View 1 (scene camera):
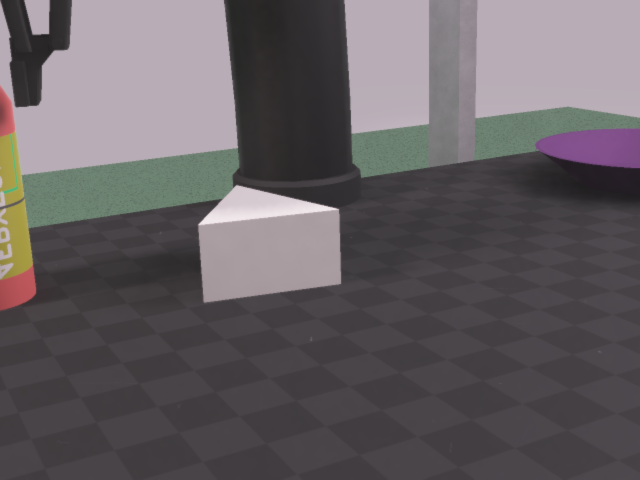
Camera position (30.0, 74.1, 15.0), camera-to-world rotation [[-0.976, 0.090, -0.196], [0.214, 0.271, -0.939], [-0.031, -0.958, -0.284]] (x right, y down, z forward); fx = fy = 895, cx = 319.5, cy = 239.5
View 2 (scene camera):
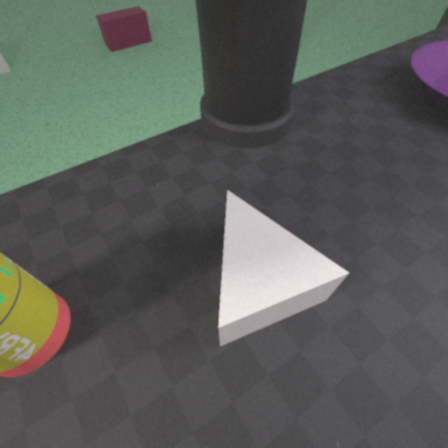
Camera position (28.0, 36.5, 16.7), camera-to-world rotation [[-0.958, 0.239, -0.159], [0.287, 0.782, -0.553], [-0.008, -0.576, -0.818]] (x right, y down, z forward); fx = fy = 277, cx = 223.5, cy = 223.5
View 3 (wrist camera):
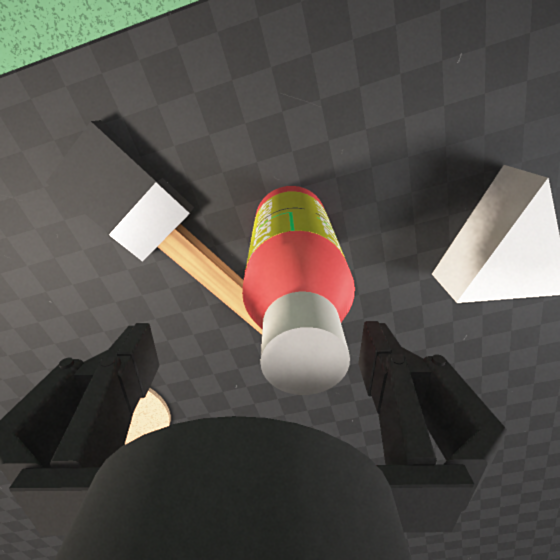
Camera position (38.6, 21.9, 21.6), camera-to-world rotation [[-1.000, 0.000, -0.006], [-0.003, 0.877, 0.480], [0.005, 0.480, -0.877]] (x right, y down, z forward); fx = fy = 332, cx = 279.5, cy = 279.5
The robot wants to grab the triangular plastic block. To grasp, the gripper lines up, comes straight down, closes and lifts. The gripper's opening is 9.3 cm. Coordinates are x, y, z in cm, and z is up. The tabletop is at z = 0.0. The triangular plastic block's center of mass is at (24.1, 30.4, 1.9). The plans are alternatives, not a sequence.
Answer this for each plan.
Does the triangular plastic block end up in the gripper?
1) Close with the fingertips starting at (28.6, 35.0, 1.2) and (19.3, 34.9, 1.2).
No
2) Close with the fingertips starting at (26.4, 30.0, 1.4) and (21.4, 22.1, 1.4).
No
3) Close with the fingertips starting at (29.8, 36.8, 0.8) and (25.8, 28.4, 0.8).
No
